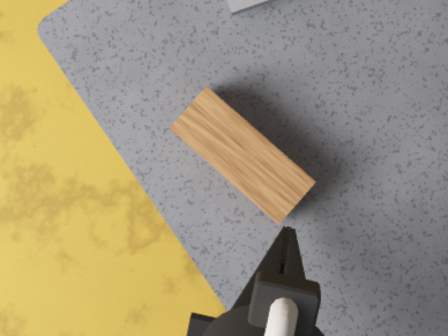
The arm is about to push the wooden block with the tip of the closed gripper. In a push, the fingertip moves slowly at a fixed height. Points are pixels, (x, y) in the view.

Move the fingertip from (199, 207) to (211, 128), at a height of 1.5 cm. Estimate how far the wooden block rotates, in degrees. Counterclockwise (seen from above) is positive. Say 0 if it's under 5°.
-24

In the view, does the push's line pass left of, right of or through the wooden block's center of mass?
Left of it

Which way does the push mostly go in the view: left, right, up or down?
up
